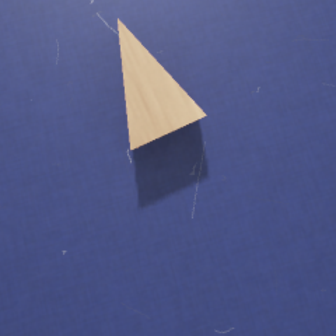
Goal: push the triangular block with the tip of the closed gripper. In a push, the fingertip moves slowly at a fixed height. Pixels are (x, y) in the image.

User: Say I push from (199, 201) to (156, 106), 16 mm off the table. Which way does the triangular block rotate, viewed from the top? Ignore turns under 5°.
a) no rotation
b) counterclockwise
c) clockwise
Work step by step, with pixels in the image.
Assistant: In the image, it goes mostly up.
The center of mass is at (150, 96).
The push's line passes through the center of mass.
Pushing up, through the center of mass, slides it with almost no turn.
Answer: a
